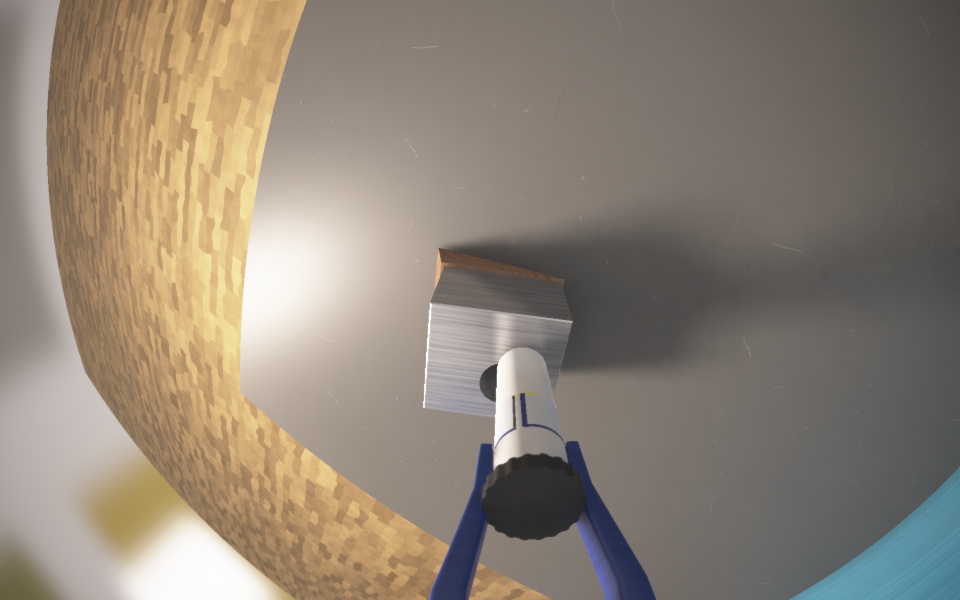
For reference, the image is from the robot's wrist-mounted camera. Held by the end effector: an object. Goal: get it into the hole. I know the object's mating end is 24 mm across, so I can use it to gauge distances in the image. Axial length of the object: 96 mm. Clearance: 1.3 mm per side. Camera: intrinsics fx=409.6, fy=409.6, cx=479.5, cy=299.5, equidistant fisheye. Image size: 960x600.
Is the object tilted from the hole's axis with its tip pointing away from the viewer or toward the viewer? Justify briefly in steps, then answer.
Tip at [521, 369]
50 mm back along its center line: [527, 423]
If it were straight, that would be at [525, 441]
The difference has a component of 16.9 px toward the viewer
At about 1.85 px/mm, that's 16.9 / 1.85 = 9.1 mm
Its back end leans asin(9.1 / 50) = 10° that way, so its tip points away from the viewer
Answer: away
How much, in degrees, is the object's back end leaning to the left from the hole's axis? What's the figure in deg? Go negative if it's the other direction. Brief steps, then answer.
Tip at [521, 369]
50 mm back along its center line: [527, 423]
If it were straight, that would be at [525, 441]
The difference has a component of 1.6 px to the right
At about 2.6 px/mm, that's 1.6 / 2.6 = 0.6 mm
Its back end leans asin(0.6 / 50) = 1° that way, so its tip points to the left
Answer: -1
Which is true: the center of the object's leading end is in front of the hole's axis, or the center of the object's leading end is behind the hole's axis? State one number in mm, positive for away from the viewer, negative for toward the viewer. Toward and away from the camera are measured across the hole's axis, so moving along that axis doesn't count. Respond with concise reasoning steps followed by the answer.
Tip at [521, 369], hole at [505, 384]
Gap along the axis ≈ 2.1 mm
Pushed straight in, it lands at [521, 366]
Its miss has a component of 16.8 px toward the viewer
Scale that way ≈ 1.61 px/mm
Offset = 16.8 / 1.61 = 10.4 mm
Answer: -10.4
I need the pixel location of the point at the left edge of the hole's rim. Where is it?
[479, 384]
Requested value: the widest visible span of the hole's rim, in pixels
52 px
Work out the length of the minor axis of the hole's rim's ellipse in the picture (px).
41 px
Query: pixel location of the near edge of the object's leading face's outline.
[521, 348]
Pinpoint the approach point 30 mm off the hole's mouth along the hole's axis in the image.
[505, 423]
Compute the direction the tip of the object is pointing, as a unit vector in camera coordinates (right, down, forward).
[0.05, -0.25, 0.97]
